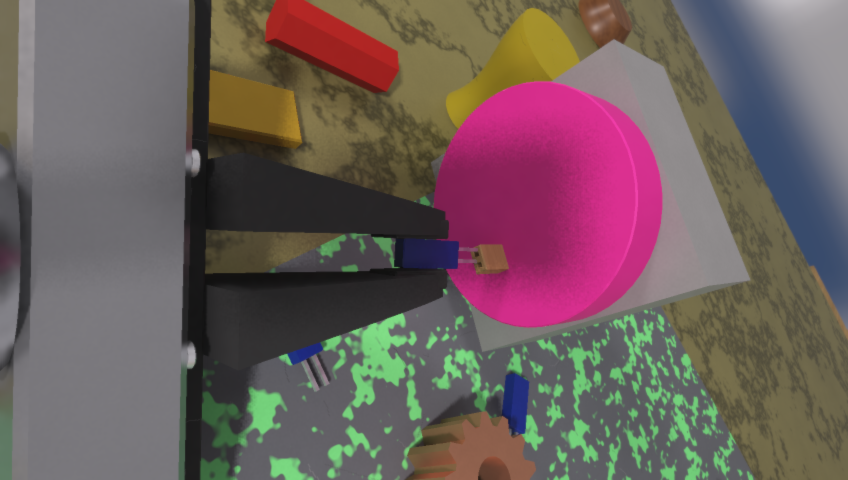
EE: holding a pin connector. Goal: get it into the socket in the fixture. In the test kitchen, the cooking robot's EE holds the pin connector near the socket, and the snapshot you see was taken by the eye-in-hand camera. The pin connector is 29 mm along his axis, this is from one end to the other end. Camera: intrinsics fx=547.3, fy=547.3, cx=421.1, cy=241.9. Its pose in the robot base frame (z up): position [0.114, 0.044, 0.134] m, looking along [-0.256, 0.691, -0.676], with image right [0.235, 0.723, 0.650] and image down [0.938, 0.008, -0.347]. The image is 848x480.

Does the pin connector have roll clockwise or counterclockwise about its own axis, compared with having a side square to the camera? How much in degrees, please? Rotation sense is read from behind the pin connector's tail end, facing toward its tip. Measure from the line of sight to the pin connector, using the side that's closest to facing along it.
clockwise, 2°
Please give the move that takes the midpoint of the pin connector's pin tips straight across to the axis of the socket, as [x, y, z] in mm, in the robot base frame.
[1.2, 0.0, -0.1]
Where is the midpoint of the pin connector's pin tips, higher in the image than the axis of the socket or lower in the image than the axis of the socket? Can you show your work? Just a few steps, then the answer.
Tip at (476, 255), socket at (477, 259)
Gap along the axis ≈ 0.3 mm
Pushed straight in, it lands at (476, 255)
Its miss has a component of 3.8 px up in the image
Scale that way ≈ 3.31 px/mm
Offset = 3.8 / 3.31 = 1.1 mm
=> higher
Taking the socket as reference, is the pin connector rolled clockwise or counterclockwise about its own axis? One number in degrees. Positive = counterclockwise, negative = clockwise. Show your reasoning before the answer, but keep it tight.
Across its tip, its midline runs from (475, 263) to (476, 248)
Matched to the socket, that would run from (477, 262) to (474, 248)
So it's rolled about 23° clockwise
=> -23
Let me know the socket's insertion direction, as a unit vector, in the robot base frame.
[0.00, 1.00, 0.00]
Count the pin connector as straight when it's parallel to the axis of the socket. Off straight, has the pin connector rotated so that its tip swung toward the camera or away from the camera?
Toward the camera
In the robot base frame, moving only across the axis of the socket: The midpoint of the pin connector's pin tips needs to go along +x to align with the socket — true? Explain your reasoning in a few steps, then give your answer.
Move down in the image ≈ 1.2 mm, along [0.95, 0.00, -0.32]
Move farther from the camera ≈ -0.3 mm, along [-0.32, 0.00, -0.95]
x: 1.2 × 0.95 + -0.3 × -0.32 = 1.2 mm
=> yes
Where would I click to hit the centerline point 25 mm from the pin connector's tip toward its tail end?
(410, 253)
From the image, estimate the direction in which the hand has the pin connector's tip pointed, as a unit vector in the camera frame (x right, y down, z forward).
[0.79, 0.04, 0.61]
